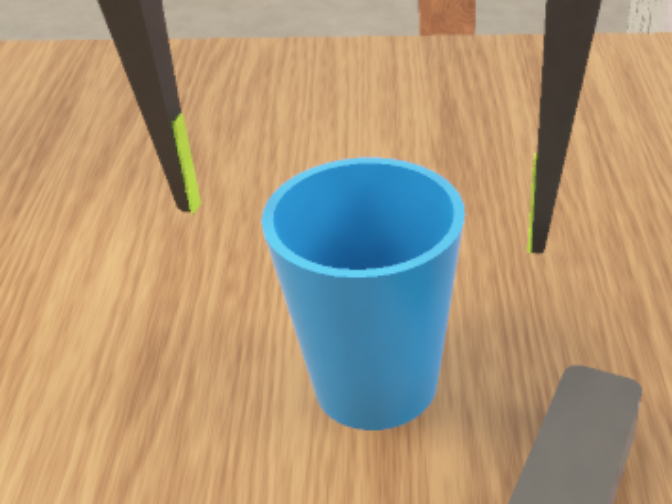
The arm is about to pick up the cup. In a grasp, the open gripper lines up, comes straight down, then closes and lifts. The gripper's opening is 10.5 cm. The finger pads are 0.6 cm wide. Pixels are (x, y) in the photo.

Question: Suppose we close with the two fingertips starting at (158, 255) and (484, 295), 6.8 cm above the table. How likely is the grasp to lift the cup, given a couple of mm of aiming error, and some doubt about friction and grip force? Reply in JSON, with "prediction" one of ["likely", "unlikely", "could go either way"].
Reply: {"prediction": "could go either way"}
